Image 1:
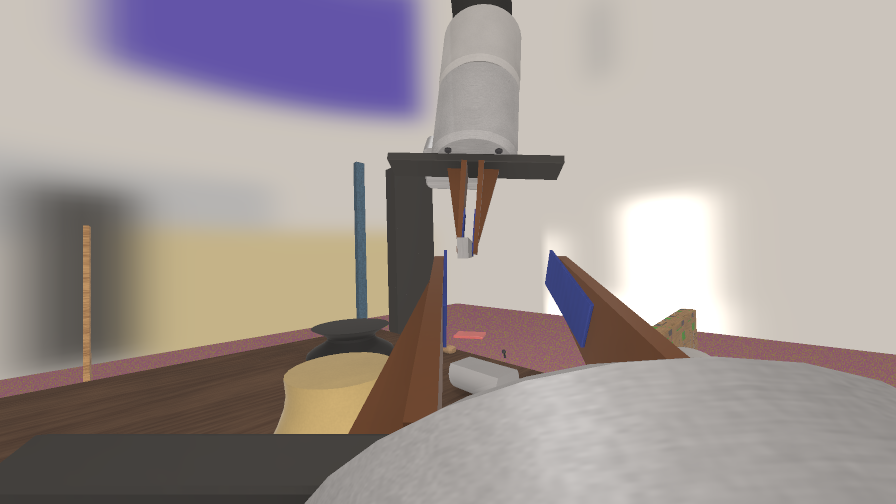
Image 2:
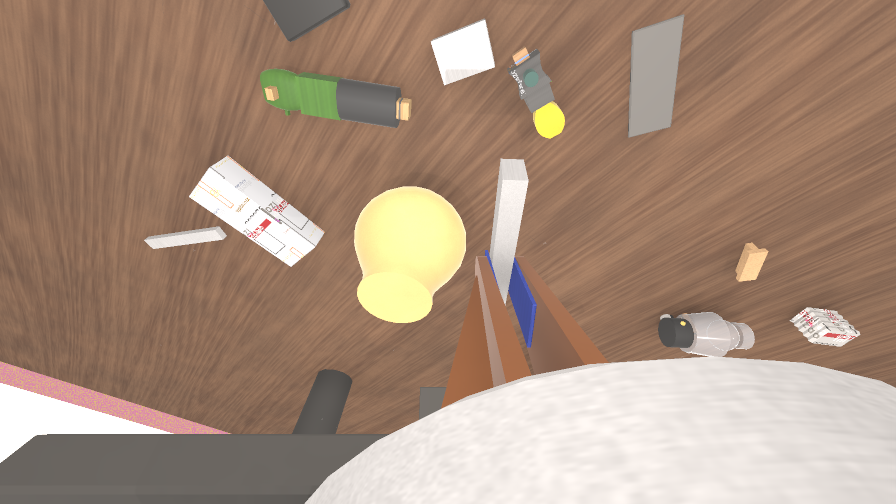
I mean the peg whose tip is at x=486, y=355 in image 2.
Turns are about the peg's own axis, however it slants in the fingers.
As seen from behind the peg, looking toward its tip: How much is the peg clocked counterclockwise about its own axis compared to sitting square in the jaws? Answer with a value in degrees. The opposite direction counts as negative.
-5
